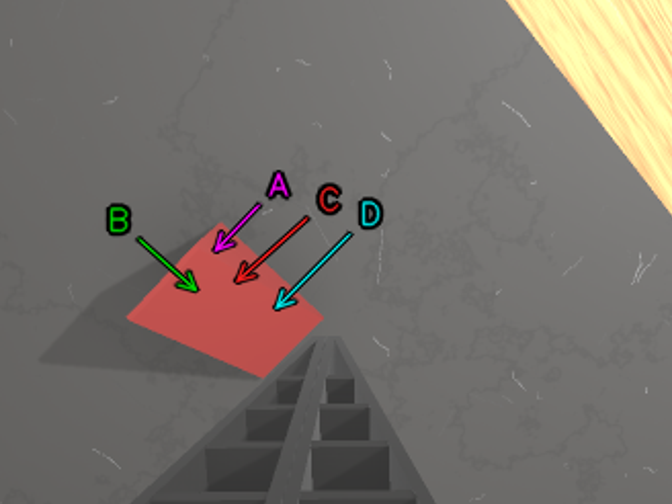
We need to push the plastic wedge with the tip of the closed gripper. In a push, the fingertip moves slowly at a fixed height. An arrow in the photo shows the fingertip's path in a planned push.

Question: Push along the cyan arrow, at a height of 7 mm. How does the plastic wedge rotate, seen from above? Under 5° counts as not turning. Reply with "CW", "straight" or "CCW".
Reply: CW
